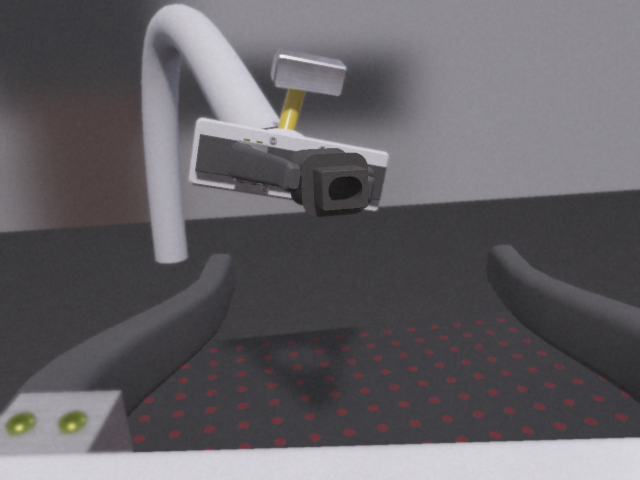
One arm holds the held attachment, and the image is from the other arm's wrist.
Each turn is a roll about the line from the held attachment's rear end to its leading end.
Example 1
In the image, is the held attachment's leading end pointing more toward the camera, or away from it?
Toward

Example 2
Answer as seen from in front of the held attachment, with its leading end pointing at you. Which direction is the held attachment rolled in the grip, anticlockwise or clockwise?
Anticlockwise
